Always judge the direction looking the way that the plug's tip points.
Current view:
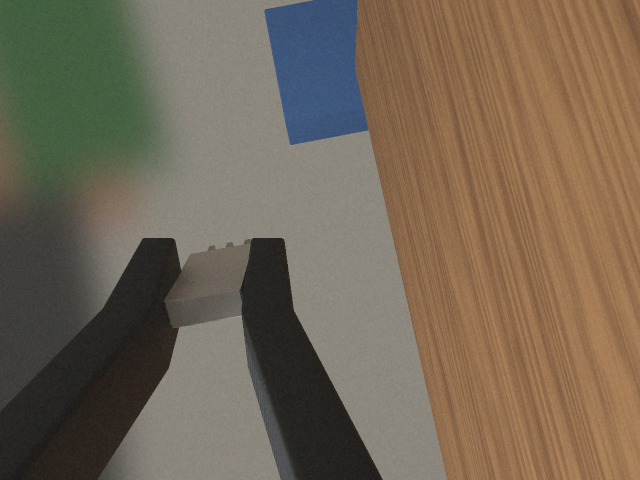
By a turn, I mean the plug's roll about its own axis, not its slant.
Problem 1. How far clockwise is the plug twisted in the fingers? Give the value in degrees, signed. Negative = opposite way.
-10
